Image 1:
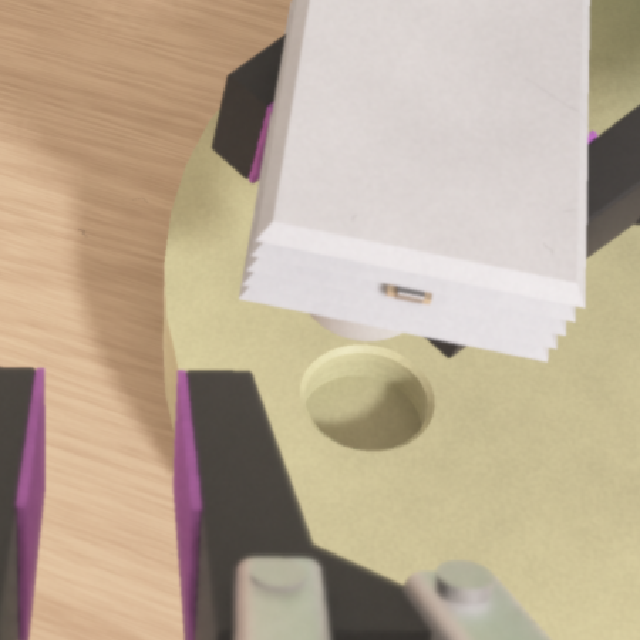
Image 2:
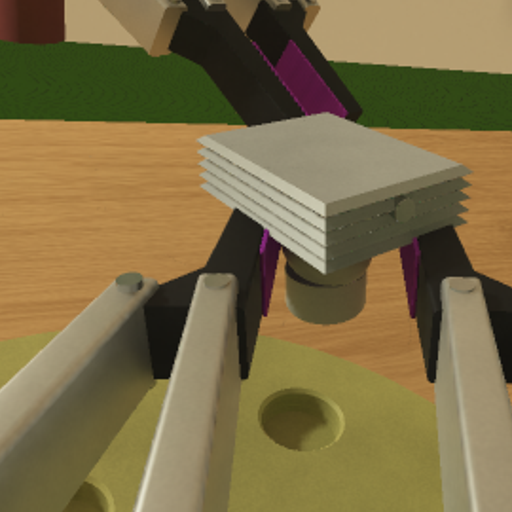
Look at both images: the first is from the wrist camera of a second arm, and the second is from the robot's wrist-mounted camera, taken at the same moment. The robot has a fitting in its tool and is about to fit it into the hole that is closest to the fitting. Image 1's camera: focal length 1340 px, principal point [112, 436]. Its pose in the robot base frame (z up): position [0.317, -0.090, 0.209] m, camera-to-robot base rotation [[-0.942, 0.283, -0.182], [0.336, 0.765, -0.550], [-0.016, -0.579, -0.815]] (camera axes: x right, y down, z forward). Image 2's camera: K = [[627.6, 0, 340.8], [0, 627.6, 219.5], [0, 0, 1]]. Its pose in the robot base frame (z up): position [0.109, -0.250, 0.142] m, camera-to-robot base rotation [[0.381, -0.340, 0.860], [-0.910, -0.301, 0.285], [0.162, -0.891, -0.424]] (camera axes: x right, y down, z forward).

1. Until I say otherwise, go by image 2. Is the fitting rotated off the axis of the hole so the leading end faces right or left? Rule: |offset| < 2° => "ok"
right
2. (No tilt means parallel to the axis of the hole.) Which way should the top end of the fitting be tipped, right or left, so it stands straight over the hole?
It should be tipped right.
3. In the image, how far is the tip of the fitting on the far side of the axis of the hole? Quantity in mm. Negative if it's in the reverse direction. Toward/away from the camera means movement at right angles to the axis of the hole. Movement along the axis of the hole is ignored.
7.0
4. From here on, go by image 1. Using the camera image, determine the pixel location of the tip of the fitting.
[359, 288]
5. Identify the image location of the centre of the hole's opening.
[367, 396]
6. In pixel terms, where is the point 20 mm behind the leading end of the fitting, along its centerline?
[394, 204]
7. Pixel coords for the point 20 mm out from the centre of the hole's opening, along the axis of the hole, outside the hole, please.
[384, 321]
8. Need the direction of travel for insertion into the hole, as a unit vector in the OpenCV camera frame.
[0.02, 0.58, 0.82]
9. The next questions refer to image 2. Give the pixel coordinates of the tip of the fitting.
[325, 302]
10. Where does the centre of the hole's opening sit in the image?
[301, 417]
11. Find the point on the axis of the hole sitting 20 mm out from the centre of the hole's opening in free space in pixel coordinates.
[312, 357]
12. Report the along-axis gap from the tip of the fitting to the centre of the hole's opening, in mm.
32.2
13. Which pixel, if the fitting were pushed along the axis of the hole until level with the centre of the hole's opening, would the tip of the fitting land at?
[308, 400]
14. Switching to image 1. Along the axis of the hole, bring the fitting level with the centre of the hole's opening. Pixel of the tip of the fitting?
[334, 413]
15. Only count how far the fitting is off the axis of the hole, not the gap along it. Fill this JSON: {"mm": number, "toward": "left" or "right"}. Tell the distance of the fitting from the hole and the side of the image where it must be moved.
{"mm": 4.9, "toward": "right"}
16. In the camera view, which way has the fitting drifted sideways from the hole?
To the left
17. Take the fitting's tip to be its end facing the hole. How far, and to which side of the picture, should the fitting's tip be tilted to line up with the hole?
7° to the right
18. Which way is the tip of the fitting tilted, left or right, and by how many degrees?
Left, 7 degrees
